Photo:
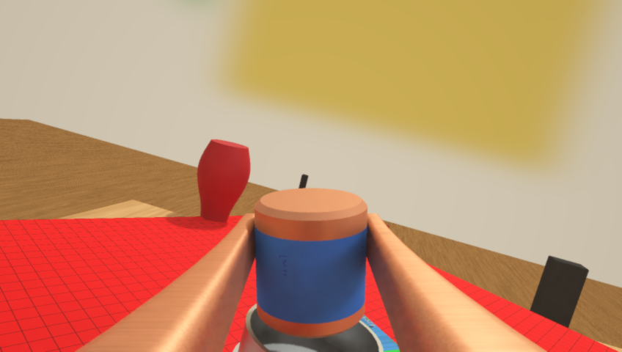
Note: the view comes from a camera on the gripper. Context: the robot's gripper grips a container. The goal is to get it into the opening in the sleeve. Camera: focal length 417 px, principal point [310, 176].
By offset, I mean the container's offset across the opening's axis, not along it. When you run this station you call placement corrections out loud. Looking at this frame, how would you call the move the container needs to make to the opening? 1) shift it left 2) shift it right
2
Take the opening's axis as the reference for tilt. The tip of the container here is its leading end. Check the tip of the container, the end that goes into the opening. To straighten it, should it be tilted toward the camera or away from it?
Toward the camera
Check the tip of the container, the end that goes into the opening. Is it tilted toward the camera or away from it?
Away from it
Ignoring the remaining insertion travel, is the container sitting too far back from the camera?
Yes.
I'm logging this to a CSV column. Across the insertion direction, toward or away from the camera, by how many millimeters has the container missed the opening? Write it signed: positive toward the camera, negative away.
-2
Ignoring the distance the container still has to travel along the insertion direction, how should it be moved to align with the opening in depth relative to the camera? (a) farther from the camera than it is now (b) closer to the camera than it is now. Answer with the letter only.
b
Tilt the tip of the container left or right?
Left
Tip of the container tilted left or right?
Right
